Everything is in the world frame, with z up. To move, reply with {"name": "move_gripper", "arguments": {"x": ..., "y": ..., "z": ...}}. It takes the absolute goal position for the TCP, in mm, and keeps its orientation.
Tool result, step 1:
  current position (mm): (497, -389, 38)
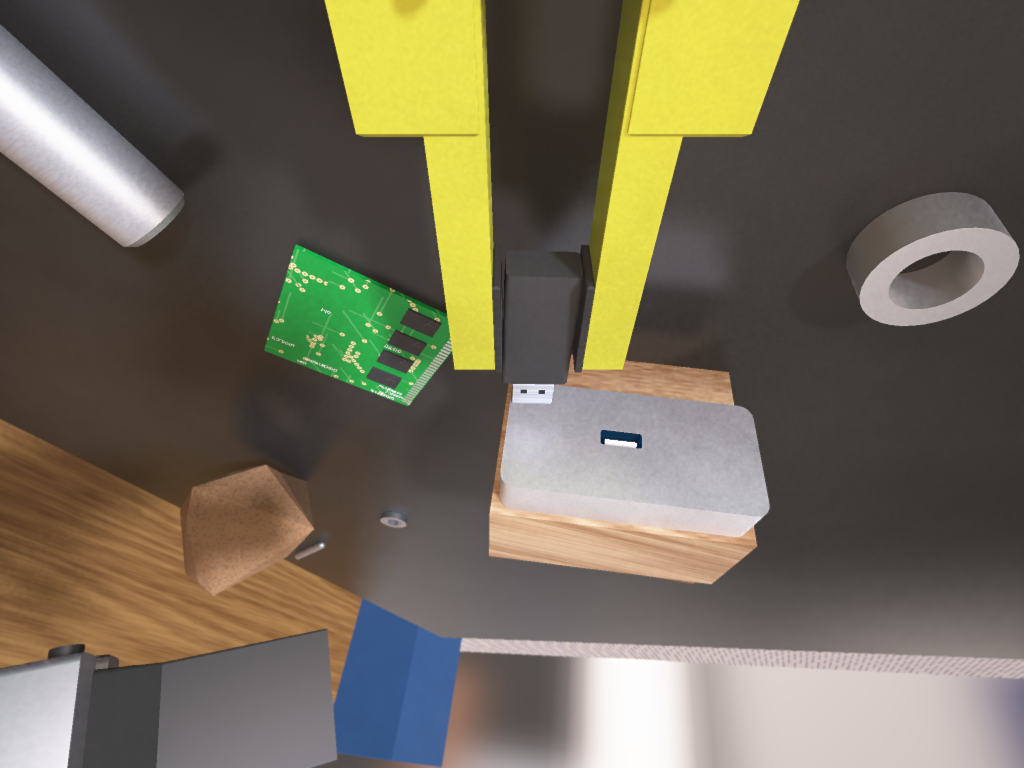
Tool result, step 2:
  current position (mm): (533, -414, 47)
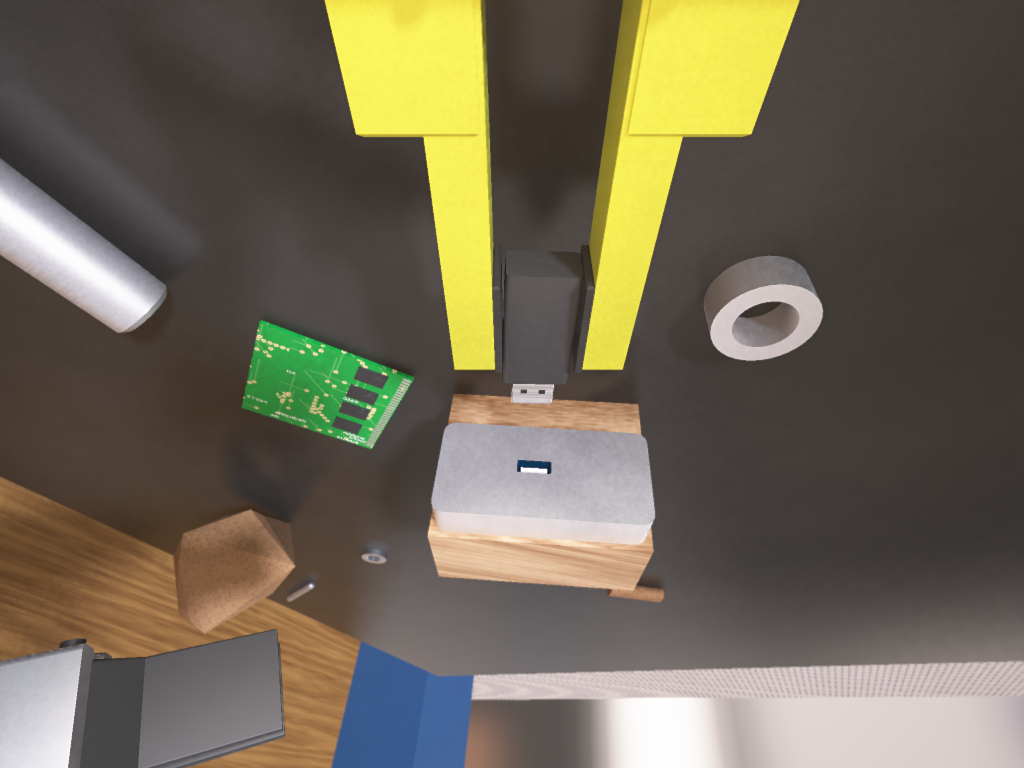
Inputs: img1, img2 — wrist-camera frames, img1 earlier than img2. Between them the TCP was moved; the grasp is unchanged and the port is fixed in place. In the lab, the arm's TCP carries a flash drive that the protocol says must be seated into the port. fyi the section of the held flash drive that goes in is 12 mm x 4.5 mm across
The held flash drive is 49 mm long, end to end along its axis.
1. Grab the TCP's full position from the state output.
(533, -414, 47)
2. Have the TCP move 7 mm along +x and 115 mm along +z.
{"name": "move_gripper", "arguments": {"x": 540, "y": -414, "z": 162}}
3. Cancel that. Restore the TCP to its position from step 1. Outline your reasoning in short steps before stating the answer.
Now at (533, -414, 47)
Move by (-36, 25, -9)
x: 533 - 36 = 497
y: -414 + 25 = -389
z: 47 - 9 = 38
So: {"name": "move_gripper", "arguments": {"x": 497, "y": -389, "z": 38}}
